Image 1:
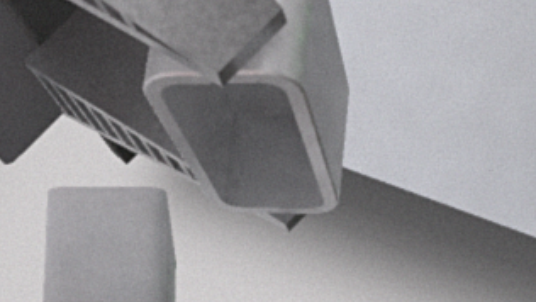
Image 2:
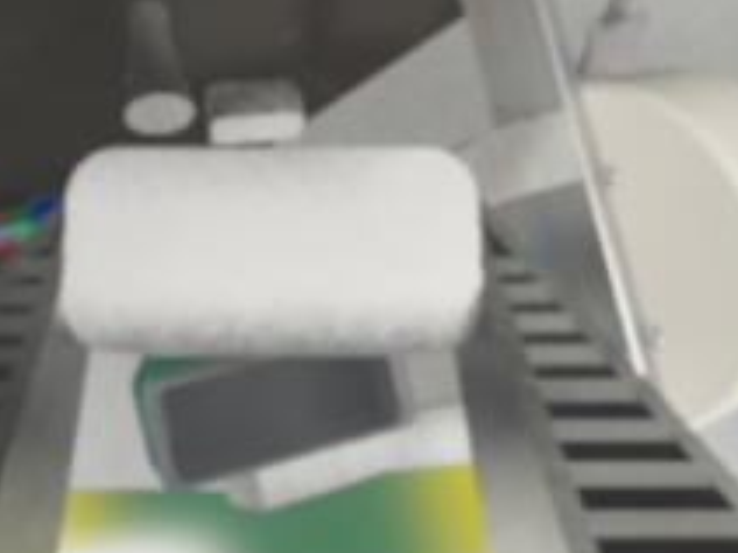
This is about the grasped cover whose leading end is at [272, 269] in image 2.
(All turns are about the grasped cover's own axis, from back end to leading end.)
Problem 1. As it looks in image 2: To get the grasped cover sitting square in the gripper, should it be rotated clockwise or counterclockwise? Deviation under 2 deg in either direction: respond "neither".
neither
